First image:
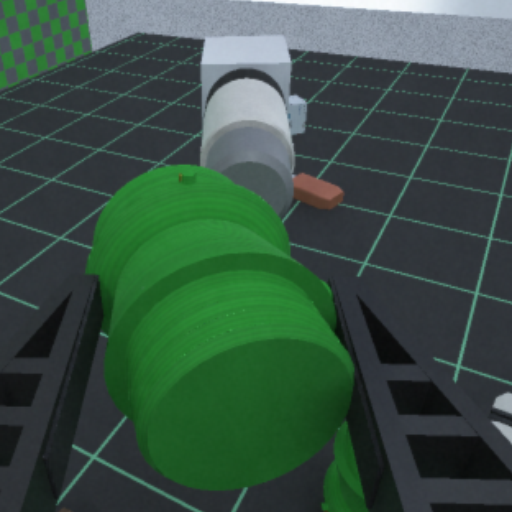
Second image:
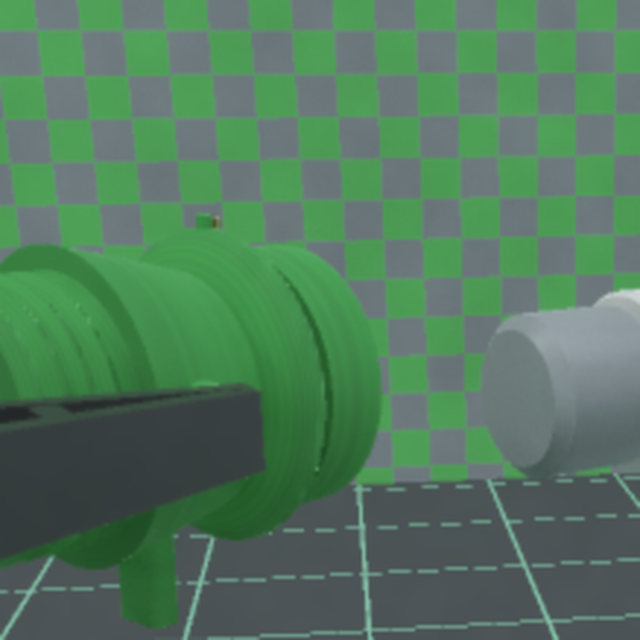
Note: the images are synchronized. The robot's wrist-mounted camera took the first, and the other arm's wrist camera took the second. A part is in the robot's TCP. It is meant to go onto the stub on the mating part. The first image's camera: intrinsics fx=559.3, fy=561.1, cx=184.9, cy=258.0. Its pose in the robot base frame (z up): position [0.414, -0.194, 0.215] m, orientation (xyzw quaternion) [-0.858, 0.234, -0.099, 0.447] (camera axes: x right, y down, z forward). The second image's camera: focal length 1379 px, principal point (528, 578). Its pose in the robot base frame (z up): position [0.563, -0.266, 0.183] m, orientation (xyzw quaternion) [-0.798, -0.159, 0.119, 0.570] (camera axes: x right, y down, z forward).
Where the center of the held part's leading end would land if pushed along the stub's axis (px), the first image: (184, 182)
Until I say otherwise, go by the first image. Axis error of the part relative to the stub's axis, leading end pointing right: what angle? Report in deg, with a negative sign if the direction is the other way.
-18
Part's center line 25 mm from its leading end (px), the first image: (205, 312)
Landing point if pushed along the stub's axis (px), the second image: (456, 355)
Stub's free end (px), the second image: (516, 399)
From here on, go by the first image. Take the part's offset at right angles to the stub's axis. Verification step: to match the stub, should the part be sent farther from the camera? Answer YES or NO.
YES
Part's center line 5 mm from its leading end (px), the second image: (264, 379)
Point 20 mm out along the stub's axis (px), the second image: (389, 416)
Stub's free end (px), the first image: (248, 196)
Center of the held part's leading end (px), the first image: (175, 240)
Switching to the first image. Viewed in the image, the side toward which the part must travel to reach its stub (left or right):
Right
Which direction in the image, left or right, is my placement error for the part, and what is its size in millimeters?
Left, 16.4 mm
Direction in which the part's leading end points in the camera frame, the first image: [-0.23, -0.53, 0.81]
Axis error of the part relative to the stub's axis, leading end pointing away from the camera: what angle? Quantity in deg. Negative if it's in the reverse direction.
3
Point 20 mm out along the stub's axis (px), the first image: (250, 239)
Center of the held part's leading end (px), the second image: (292, 374)
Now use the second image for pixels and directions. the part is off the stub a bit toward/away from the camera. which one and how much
away, 15.0 mm
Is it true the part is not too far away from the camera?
No
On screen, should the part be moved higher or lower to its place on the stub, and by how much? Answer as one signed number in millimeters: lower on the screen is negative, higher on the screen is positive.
-7.2 mm
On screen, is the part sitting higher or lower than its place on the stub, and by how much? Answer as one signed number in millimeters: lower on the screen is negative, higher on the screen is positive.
+7.2 mm
